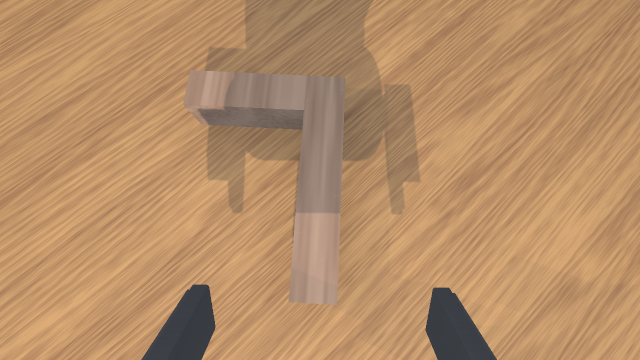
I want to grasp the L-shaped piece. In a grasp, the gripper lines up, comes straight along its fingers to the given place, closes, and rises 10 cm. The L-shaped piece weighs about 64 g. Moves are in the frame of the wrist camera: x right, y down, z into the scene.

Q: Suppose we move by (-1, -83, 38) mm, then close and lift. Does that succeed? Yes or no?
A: Yes

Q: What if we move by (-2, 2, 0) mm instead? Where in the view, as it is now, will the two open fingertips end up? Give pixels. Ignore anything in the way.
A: (208, 310) and (423, 313)

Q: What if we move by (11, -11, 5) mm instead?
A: (244, 275) and (450, 277)

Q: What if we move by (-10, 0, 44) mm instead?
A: (225, 270) and (378, 271)

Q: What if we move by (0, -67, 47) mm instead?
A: (245, 150) and (395, 152)
